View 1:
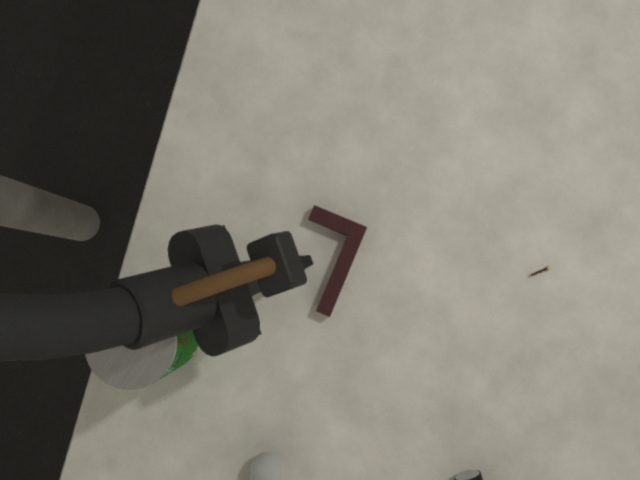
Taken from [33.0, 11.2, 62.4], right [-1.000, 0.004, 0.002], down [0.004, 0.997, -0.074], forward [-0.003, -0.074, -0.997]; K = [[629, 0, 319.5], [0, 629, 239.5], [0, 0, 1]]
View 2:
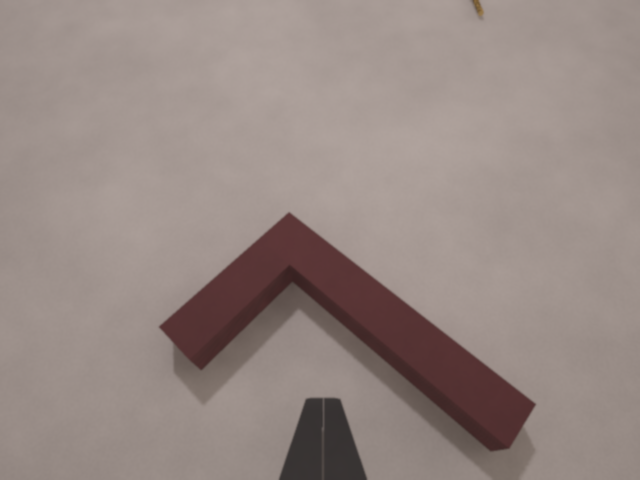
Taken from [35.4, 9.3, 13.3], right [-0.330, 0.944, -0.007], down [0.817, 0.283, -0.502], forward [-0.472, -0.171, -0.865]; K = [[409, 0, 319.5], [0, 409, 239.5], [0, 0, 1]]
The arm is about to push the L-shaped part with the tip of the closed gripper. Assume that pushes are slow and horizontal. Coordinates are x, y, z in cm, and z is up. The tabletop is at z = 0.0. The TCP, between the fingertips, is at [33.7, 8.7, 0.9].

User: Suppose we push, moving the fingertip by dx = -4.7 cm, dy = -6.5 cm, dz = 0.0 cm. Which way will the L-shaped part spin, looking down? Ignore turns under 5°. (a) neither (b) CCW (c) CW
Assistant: c
